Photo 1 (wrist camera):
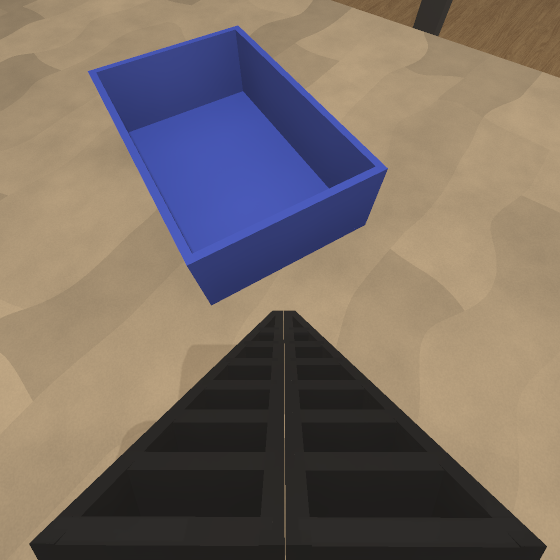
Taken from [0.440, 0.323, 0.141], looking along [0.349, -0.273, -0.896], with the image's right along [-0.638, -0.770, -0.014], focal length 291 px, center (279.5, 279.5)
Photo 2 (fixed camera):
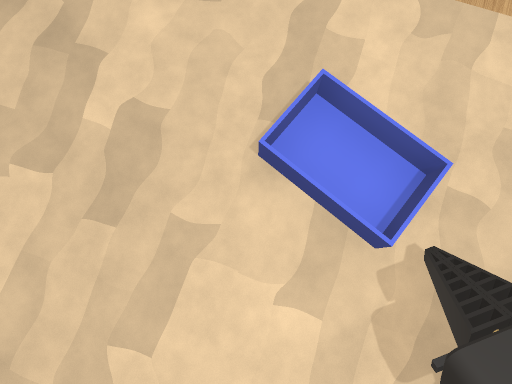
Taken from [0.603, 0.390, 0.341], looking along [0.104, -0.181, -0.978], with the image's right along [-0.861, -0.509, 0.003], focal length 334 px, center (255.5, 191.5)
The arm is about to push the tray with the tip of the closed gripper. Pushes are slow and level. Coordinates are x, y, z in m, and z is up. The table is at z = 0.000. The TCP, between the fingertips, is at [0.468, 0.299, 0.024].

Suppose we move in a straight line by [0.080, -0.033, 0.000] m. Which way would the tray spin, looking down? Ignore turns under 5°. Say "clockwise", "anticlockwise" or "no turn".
no turn

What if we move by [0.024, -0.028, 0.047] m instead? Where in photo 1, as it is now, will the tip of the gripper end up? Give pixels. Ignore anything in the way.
[301, 174]
